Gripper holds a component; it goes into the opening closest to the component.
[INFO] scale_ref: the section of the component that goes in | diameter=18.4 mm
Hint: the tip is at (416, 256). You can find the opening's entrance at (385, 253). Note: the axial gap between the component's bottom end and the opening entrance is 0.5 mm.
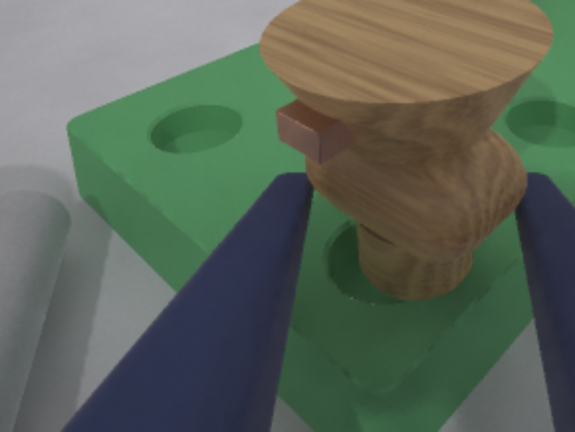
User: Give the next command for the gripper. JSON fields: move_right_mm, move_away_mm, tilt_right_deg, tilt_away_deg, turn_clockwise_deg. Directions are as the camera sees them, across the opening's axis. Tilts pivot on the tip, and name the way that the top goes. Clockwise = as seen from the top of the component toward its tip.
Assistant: {"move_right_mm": -5.0, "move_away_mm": 1.4, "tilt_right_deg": 2, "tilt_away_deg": 0, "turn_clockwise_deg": 0}

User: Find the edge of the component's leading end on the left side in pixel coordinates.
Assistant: (362, 258)

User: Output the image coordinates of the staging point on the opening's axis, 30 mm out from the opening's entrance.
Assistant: (383, 90)

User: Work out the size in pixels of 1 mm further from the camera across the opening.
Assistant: 4.6

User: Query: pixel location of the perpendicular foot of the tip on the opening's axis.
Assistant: (385, 250)

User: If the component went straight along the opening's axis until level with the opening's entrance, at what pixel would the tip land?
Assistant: (416, 258)
